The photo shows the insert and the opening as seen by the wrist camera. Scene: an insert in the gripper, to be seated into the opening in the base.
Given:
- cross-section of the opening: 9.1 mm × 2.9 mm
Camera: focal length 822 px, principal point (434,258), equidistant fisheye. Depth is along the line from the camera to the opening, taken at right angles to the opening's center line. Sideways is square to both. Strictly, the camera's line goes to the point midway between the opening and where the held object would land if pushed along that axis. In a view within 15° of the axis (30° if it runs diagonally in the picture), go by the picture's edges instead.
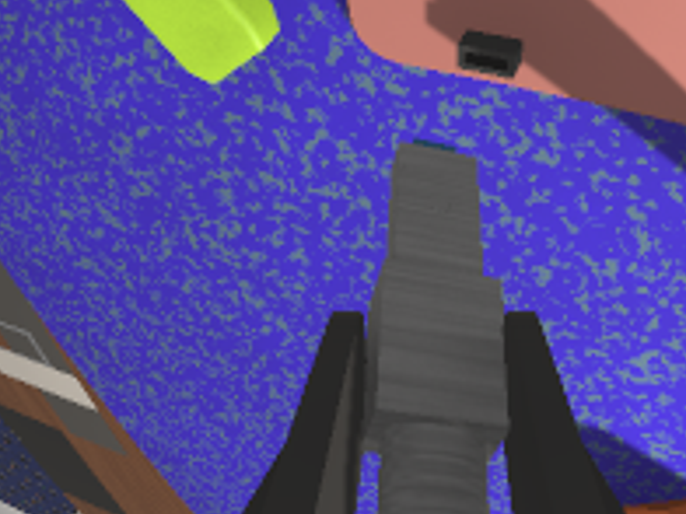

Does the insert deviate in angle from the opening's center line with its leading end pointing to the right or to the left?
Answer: Left
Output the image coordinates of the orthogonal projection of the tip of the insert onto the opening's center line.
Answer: (445,134)
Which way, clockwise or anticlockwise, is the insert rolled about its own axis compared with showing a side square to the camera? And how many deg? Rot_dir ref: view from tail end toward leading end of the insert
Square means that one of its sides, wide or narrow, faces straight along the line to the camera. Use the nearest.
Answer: Clockwise, 15°
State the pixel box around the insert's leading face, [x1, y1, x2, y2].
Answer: [411, 137, 456, 153]
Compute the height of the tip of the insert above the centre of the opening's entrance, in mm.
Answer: 24.9 mm
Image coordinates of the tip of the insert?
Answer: (433,145)
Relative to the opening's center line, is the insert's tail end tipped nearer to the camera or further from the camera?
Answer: Nearer
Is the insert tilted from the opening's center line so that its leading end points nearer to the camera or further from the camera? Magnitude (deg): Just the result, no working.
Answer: Further, 8°
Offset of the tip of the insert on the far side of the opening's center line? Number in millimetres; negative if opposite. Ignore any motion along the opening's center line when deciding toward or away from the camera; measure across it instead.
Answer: 3.7
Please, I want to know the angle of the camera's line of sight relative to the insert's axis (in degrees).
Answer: 39°
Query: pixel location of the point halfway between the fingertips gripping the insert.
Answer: (433,354)
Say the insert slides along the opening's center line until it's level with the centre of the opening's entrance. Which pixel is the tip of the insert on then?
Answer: (474,72)
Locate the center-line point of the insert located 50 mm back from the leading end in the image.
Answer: (433,374)
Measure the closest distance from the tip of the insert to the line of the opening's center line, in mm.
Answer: 3.8 mm
